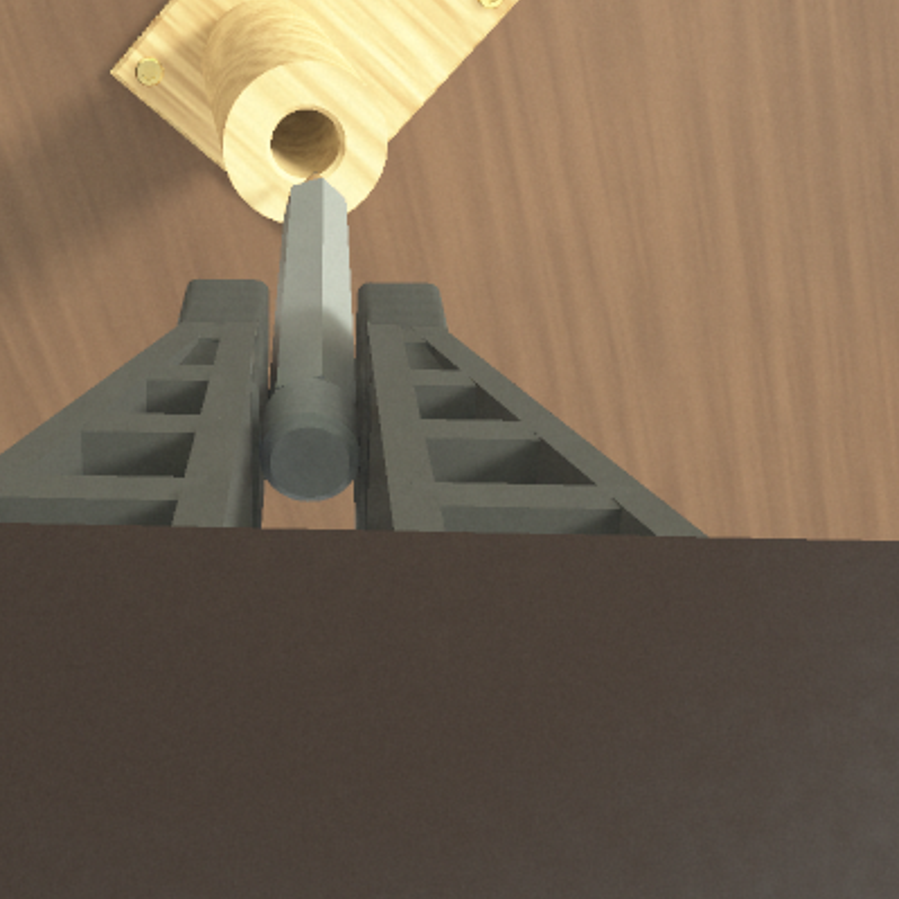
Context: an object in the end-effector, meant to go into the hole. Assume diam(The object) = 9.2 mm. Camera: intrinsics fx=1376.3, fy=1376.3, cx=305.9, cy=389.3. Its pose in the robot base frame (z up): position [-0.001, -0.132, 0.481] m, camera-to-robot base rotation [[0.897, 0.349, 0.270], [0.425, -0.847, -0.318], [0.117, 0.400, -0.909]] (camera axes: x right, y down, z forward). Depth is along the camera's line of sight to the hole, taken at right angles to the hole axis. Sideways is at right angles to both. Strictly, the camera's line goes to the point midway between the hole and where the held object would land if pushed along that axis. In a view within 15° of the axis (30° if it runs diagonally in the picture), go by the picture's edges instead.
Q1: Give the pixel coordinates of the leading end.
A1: (315, 175)
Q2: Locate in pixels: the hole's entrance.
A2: (305, 145)
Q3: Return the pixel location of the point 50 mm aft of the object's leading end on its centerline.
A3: (313, 290)
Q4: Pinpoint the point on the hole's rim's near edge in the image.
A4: (290, 114)
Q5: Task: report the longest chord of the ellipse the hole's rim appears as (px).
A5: 70 px
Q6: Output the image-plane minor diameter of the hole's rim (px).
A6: 68 px
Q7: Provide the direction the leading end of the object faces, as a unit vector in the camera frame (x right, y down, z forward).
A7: [0.01, -0.42, 0.91]
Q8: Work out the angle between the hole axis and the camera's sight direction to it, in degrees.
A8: 15°
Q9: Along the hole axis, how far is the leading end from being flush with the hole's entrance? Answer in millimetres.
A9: 5.7 mm
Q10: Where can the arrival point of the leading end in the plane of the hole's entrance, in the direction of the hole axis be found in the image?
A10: (311, 165)
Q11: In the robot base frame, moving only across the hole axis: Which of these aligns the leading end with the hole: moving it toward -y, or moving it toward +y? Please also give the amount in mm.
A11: +y, 2.6 mm
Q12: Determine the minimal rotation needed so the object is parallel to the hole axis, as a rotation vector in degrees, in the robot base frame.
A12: [-4, 6, 0]
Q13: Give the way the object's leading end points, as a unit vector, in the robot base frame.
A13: [0.11, 0.07, -0.99]
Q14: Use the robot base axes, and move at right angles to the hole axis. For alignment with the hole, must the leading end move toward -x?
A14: yes
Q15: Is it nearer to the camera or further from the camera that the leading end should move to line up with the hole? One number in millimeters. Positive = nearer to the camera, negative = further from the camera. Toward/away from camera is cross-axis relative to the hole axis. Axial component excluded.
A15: 3.3
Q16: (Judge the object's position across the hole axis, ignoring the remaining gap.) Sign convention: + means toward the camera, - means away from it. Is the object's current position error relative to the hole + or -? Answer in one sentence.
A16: The error is -.
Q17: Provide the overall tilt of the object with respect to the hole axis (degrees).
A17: 7°
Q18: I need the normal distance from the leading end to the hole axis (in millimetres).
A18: 3.4 mm
